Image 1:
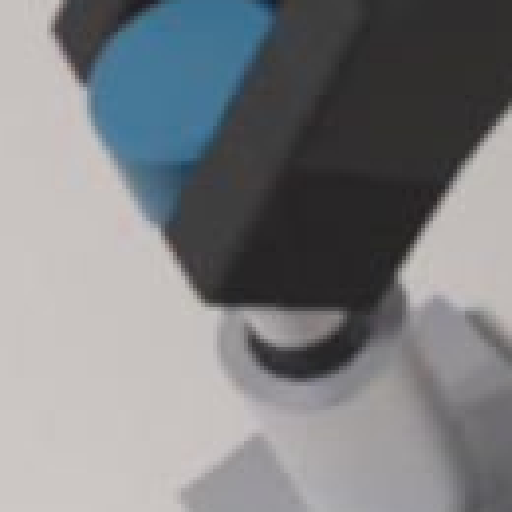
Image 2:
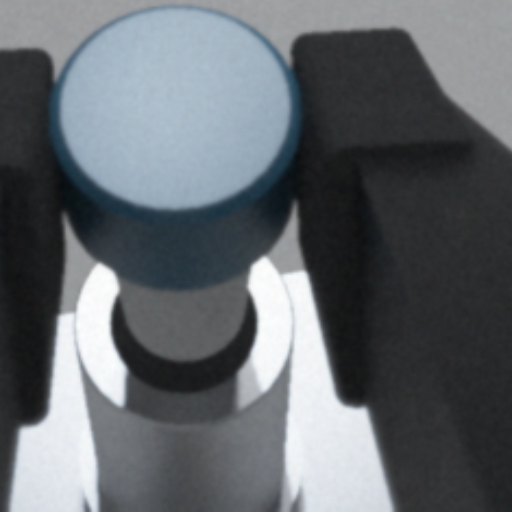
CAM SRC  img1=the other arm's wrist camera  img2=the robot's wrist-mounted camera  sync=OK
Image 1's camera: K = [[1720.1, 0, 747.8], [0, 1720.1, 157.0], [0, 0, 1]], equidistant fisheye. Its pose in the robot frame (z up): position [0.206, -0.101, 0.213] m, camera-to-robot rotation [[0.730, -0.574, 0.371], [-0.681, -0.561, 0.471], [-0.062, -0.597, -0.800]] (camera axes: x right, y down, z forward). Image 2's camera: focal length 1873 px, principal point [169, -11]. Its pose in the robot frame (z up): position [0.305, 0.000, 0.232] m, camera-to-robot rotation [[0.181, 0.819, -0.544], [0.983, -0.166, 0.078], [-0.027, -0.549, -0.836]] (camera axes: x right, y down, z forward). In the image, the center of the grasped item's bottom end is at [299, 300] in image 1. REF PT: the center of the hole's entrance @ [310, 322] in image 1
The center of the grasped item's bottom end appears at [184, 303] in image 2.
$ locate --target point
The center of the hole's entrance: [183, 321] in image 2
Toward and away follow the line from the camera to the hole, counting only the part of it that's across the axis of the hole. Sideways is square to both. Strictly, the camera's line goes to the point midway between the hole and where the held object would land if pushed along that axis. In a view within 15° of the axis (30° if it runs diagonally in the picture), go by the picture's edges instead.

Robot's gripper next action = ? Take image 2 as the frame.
It's lined up and straight, so slide it straight in.
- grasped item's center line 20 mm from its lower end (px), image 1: [246, 194]
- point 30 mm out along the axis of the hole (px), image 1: [229, 162]
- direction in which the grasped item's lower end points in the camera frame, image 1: [0.06, 0.60, 0.80]
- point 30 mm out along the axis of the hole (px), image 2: [176, 184]
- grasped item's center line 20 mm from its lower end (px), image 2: [180, 214]
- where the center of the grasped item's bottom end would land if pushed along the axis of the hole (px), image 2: [185, 321]
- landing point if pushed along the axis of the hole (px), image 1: [309, 320]
